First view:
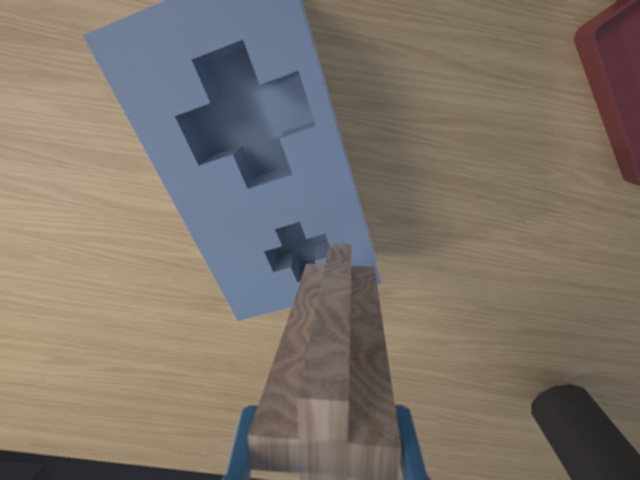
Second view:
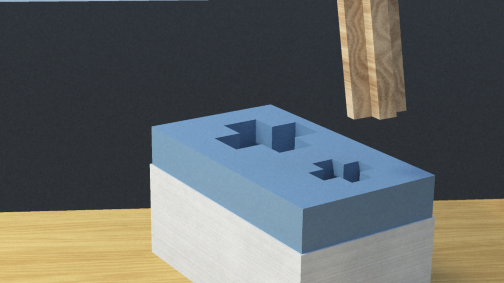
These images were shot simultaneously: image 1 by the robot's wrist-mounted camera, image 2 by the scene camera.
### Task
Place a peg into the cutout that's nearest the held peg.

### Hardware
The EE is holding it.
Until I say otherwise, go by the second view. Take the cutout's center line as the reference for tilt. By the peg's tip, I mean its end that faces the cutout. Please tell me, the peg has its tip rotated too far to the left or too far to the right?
Too far to the right.

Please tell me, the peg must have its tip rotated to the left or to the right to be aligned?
To the left.

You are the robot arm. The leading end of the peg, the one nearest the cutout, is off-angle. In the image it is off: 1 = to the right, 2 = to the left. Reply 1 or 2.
1

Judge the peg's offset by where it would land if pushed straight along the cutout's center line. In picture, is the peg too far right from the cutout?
Yes

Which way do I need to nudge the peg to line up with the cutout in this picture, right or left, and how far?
Left, 20.2 mm

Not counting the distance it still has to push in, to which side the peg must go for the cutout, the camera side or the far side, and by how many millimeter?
To the camera side, 14.5 mm.

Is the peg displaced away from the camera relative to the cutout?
Yes

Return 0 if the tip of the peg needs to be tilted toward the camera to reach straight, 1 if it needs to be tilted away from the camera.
1

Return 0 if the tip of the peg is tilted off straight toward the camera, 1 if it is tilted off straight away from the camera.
0

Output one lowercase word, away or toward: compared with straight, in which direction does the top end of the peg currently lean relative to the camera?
away
